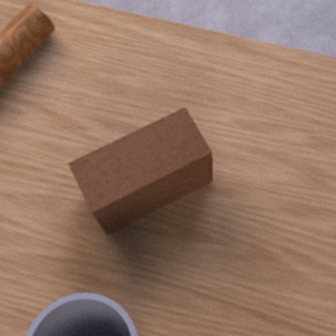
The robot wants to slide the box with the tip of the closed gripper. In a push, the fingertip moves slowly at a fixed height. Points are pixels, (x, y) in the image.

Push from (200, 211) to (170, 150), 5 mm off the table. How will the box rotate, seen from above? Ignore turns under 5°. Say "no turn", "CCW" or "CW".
CCW
